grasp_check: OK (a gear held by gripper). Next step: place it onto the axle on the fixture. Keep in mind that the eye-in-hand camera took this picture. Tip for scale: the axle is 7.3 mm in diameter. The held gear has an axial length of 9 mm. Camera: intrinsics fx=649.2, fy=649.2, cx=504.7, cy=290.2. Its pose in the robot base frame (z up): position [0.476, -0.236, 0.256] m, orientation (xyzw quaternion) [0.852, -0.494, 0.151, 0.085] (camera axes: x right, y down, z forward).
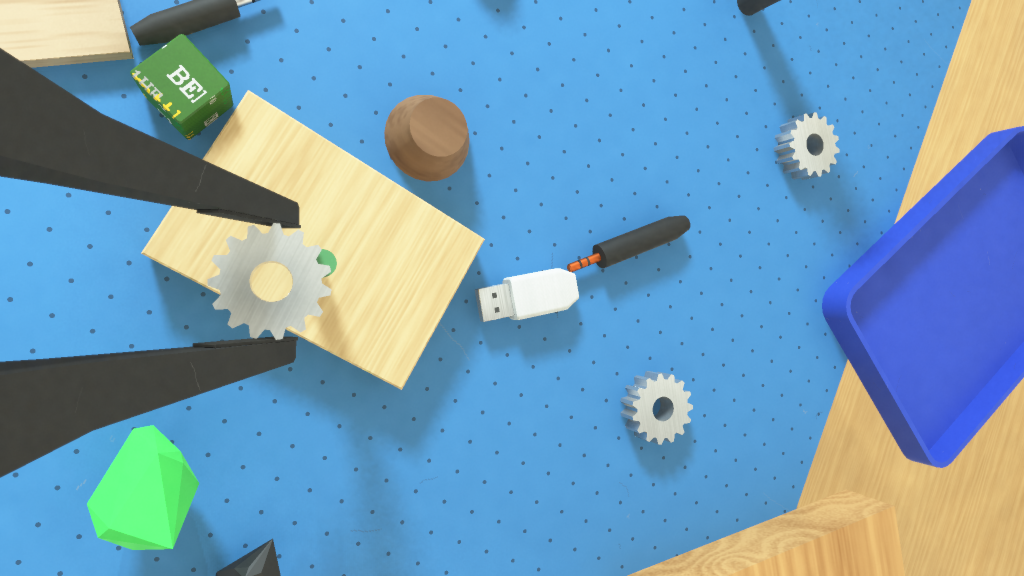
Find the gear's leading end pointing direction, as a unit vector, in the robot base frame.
[0.01, -0.02, -1.00]

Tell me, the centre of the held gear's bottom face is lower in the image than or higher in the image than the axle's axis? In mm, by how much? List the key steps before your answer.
Leading end at (272, 282), axle at (322, 263)
Gap along the axis ≈ 0.4 mm
Pushed straight on, it lands at (272, 282)
Its miss has a component of 19.6 px down in the image
Scale that way ≈ 3.9 px/mm
Offset = 19.6 / 3.9 = 5.0 mm
Answer: lower, 5.0 mm

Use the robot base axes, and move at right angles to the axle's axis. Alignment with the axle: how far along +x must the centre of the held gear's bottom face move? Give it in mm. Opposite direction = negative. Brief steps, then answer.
Move right ≈ 12.2 mm, along [0.50, -0.87, 0.00]
Move down in the image ≈ -5.0 mm, along [-0.87, -0.50, 0.00]
x: 12.2 × 0.5 + -5.0 × -0.87 = 10.4 mm
Answer: +10.4

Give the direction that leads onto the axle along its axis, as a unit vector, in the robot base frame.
[0.00, 0.00, -1.00]
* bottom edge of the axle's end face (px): (322, 277)
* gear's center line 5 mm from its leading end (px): (271, 281)
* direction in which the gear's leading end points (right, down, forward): [-0.32, 0.01, 0.95]
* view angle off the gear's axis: 1 deg
